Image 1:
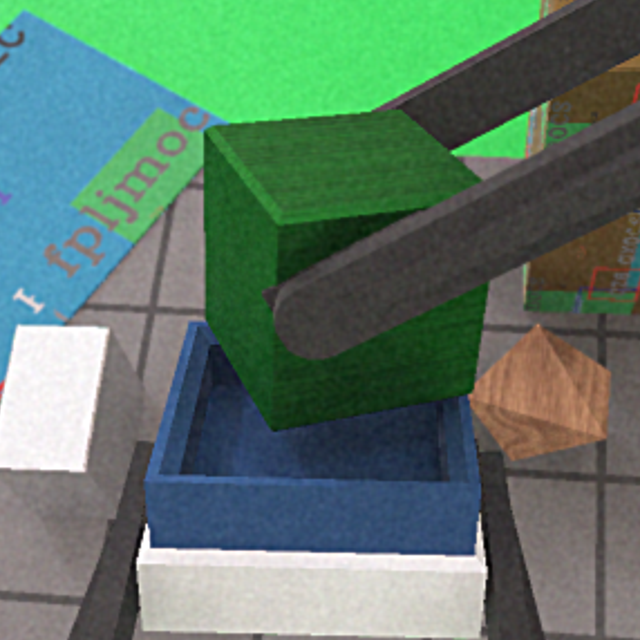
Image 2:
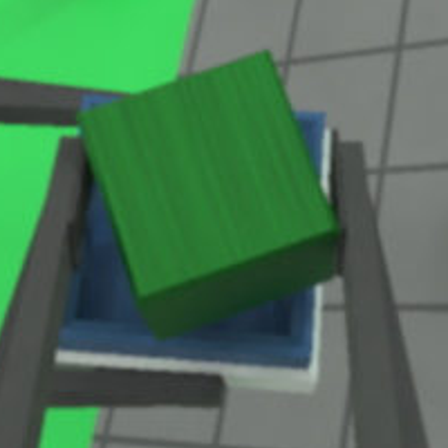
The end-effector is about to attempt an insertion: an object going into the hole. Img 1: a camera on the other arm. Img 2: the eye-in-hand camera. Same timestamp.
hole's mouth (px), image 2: (192, 220)
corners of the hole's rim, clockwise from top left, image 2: (101, 114), (303, 130), (291, 334), (73, 317)
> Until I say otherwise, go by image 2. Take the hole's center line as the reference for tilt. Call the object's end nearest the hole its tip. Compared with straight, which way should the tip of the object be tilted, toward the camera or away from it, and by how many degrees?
Toward the camera, 2.0°
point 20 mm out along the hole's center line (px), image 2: (188, 179)
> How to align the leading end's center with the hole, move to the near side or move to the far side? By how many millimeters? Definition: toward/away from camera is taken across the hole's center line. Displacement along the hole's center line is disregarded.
2.4 mm to the far side
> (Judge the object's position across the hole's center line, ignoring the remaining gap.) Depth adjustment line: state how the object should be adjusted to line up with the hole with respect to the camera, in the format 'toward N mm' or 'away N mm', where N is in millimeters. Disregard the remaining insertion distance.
away 2.4 mm
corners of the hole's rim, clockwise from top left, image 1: (209, 332), (438, 338), (451, 472), (176, 465)
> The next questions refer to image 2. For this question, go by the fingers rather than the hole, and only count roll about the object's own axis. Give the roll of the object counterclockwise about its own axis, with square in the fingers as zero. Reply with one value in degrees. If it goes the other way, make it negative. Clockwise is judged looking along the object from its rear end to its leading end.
20.3
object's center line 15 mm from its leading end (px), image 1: (340, 262)
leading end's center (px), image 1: (334, 360)
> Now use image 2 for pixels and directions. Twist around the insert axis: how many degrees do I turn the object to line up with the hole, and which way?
23.6°, clockwise
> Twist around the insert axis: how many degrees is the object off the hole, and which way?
23.6°, counterclockwise
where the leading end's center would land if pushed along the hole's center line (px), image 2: (217, 232)
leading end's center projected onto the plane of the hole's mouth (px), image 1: (333, 380)
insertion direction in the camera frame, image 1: [-0.03, 0.85, 0.52]
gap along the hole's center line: 3.3 mm
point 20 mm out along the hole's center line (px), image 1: (321, 262)
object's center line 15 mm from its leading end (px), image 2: (211, 200)
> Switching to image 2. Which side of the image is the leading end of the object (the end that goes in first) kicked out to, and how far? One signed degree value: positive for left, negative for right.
-2.6°
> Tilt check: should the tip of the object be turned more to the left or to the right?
left
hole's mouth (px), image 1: (319, 396)
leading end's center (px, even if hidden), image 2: (217, 226)
